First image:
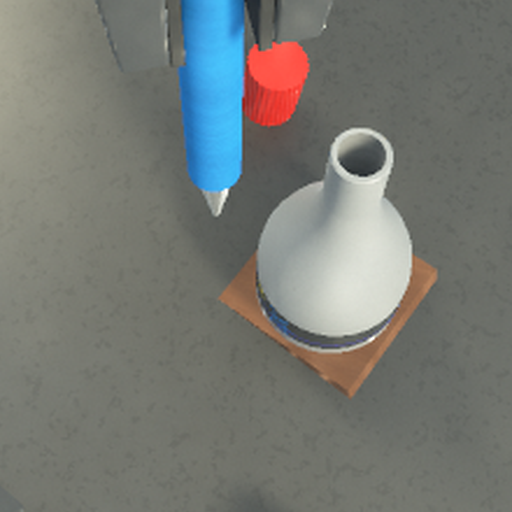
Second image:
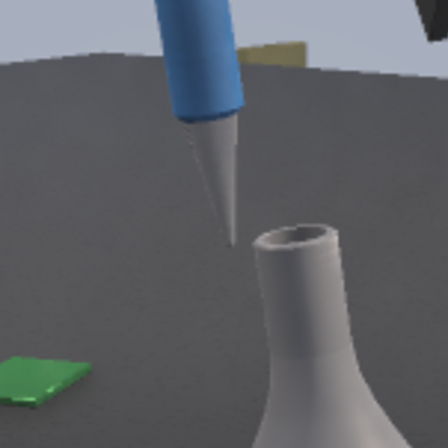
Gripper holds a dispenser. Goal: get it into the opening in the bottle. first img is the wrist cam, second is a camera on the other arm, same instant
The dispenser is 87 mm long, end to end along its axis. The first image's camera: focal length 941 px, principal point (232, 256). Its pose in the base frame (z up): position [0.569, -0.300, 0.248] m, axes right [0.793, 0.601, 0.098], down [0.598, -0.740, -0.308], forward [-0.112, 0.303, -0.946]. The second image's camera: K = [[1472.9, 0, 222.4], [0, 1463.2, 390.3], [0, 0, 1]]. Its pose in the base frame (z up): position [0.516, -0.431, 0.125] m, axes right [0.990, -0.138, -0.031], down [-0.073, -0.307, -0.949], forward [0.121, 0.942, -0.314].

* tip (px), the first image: (216, 212)
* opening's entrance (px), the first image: (361, 154)
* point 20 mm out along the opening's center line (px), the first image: (375, 102)
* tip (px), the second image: (230, 244)
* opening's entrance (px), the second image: (294, 235)
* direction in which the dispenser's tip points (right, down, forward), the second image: [0.15, 0.93, 0.33]
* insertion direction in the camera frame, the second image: [0.15, 0.93, 0.33]
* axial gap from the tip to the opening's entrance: 7.8 mm
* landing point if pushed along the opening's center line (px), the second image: (238, 301)
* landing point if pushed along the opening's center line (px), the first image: (216, 229)
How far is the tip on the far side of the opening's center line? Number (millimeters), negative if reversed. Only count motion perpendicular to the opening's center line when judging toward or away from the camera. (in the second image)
-32.3
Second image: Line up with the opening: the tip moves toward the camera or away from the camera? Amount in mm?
32.3 mm away
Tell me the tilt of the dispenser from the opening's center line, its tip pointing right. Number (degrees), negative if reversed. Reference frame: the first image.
0
